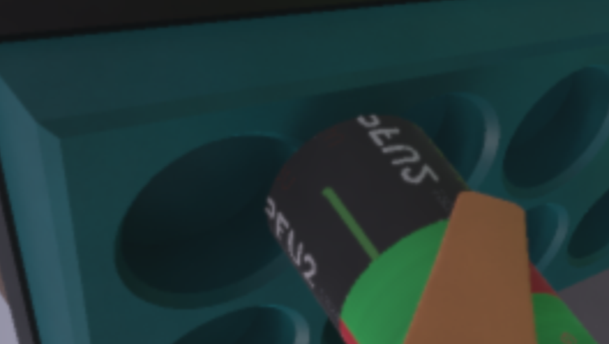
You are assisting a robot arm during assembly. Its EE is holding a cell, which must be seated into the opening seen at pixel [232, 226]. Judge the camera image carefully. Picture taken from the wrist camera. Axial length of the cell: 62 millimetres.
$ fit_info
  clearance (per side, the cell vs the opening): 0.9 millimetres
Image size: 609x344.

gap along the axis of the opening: 5 mm
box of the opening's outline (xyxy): [127, 143, 321, 301]

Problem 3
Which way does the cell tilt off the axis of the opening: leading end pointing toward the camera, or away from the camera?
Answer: away

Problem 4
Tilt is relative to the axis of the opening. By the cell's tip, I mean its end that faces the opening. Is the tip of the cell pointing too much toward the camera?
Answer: No
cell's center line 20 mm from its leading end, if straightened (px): [421, 262]
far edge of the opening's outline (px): [277, 268]
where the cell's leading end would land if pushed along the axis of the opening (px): [339, 173]

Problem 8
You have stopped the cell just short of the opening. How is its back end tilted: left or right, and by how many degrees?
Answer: Left, 5°
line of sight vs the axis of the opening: 51°
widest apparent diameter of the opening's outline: 209 px
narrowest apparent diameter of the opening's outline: 137 px

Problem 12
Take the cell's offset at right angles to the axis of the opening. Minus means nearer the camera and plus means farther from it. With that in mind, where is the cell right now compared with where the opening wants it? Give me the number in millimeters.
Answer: +6 mm

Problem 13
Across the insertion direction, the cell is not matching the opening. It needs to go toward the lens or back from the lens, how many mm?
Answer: Toward the lens, 6 mm.

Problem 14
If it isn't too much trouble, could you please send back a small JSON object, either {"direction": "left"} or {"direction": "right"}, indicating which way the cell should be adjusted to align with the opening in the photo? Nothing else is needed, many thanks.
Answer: {"direction": "left"}

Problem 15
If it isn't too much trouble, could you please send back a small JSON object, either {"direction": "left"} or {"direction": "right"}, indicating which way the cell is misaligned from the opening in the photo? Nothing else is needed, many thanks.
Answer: {"direction": "right"}
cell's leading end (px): [354, 189]
